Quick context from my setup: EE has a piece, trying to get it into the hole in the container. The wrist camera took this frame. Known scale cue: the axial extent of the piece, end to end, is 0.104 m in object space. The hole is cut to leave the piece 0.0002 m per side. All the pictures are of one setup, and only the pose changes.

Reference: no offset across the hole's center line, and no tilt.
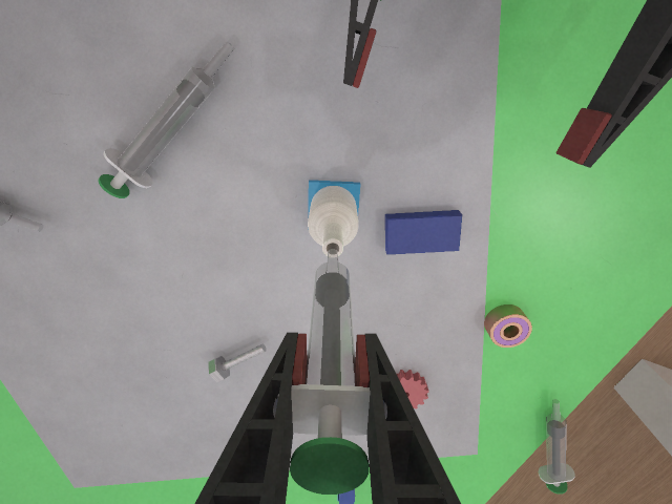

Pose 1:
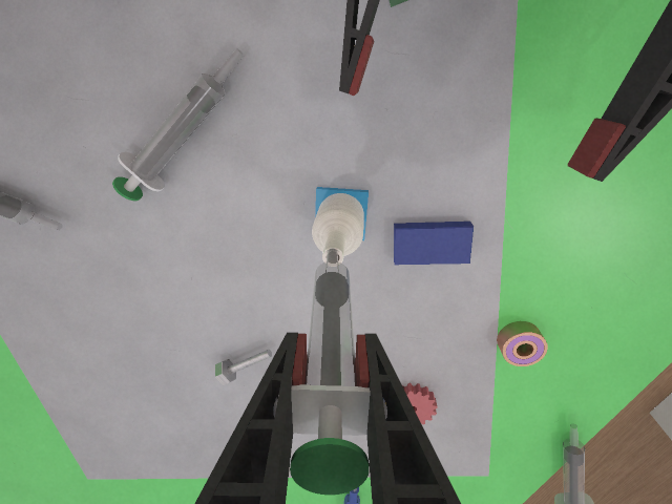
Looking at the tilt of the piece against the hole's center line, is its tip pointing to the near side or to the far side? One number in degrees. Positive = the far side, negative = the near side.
0
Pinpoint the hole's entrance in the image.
(332, 257)
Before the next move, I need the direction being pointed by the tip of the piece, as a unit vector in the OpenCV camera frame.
[0.00, -0.45, 0.89]

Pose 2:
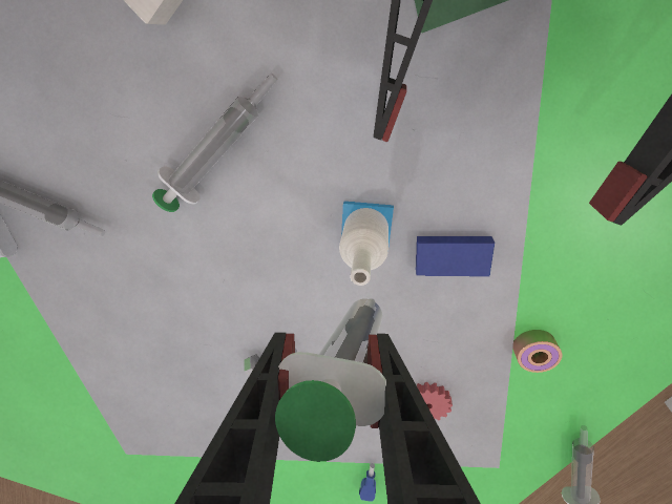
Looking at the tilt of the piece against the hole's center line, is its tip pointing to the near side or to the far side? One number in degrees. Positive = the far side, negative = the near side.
22
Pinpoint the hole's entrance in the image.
(360, 277)
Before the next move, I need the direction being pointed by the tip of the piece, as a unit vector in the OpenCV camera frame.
[0.20, -0.11, 0.97]

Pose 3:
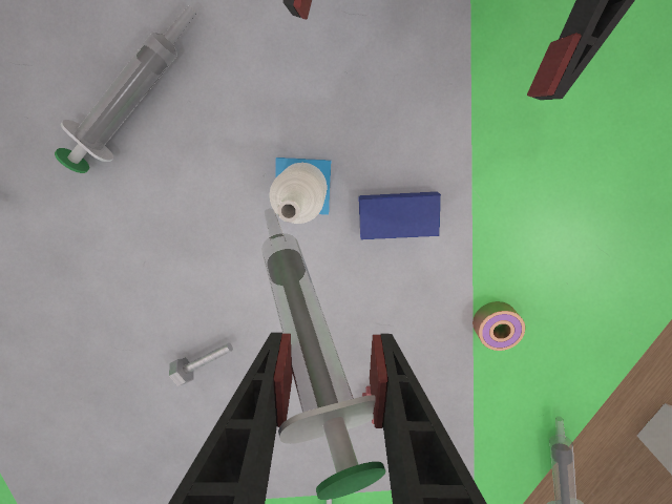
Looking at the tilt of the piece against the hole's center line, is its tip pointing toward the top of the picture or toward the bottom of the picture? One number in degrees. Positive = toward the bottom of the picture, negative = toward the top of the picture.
-24
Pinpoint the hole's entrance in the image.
(288, 211)
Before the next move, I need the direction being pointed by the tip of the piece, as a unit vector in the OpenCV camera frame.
[-0.30, -0.68, 0.67]

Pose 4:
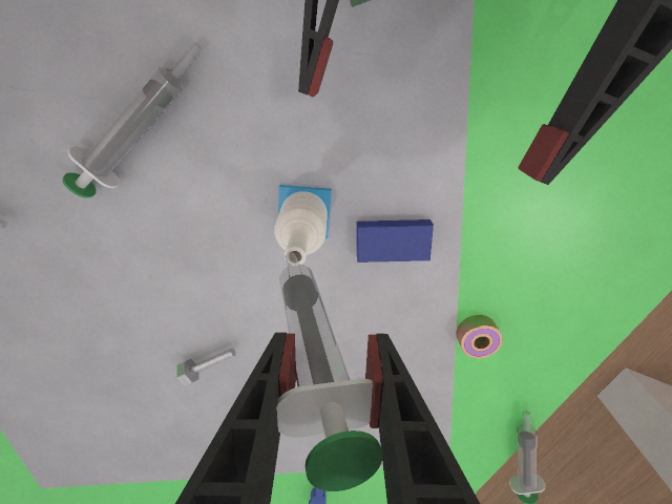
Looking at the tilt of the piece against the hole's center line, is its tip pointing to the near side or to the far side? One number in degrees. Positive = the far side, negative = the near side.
4
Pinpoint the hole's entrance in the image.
(295, 256)
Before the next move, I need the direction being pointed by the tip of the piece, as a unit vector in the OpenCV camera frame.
[-0.22, -0.42, 0.88]

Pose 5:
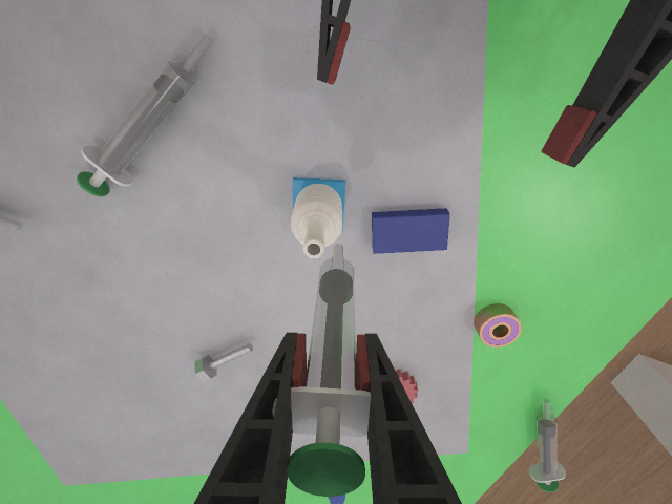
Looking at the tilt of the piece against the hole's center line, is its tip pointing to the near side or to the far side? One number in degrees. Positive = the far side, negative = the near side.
-1
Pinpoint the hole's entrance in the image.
(313, 249)
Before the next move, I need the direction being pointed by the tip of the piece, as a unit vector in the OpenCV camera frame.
[0.03, -0.48, 0.88]

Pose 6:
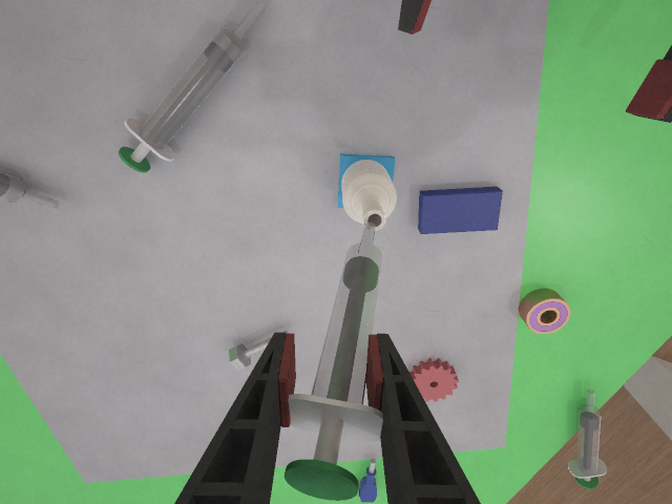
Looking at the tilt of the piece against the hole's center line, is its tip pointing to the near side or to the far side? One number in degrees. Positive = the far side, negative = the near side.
-9
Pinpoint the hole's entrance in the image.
(374, 220)
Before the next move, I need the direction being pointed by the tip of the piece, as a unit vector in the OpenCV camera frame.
[0.18, -0.61, 0.77]

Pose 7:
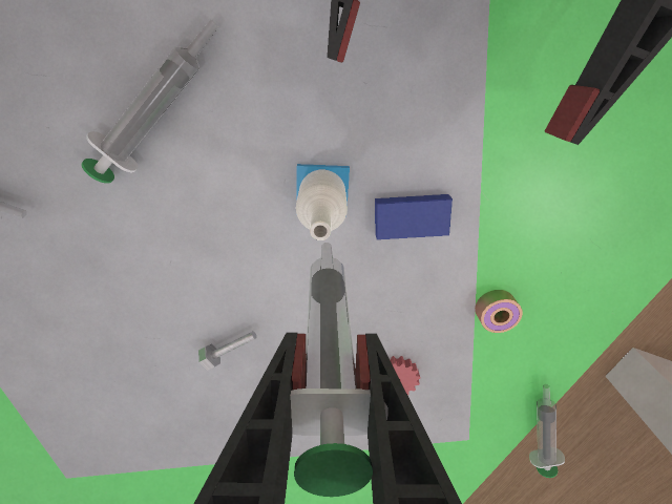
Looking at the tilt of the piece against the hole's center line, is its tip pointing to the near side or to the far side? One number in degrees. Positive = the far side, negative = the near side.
-2
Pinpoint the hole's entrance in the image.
(320, 231)
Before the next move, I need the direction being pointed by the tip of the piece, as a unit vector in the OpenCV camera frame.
[-0.04, -0.48, 0.87]
